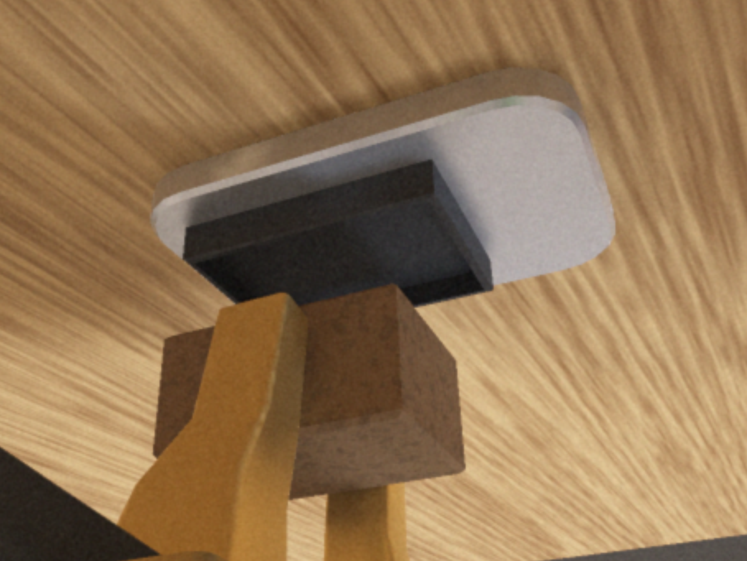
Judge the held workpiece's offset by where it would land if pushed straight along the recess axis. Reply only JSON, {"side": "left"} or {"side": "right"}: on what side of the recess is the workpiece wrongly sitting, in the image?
{"side": "left"}
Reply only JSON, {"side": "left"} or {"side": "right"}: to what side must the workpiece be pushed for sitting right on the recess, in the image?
{"side": "right"}
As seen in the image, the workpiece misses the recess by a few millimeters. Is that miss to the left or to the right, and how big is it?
To the left, 4.7 mm
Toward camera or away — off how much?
3.7 mm away from the camera.
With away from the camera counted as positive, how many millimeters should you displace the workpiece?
-3.7 mm
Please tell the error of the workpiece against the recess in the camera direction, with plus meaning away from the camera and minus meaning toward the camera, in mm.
+3.7 mm
